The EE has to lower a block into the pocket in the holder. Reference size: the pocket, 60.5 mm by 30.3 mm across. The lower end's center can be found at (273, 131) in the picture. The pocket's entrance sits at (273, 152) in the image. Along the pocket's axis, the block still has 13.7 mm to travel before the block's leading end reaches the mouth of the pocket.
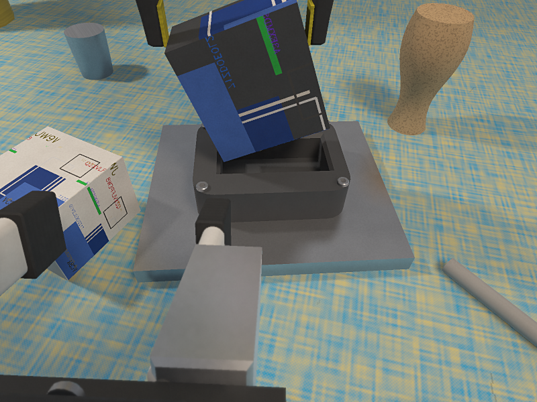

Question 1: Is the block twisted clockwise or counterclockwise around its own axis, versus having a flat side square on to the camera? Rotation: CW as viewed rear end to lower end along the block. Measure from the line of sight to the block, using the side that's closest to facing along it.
Clockwise
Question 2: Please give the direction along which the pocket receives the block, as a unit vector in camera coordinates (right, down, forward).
[-0.03, 0.69, 0.72]
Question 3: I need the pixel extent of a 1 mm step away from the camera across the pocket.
1.1
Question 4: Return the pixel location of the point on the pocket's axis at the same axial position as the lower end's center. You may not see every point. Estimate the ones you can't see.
(274, 132)
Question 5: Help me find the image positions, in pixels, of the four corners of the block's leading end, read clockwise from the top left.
(226, 133), (319, 102), (328, 129), (226, 161)
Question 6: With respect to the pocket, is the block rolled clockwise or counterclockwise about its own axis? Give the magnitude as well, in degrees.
0.4° counterclockwise
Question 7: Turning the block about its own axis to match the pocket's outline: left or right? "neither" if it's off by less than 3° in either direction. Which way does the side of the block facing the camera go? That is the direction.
neither
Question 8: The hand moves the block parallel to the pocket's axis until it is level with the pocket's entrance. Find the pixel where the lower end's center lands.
(273, 151)
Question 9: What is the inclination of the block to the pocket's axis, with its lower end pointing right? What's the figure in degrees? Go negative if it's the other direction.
20.0
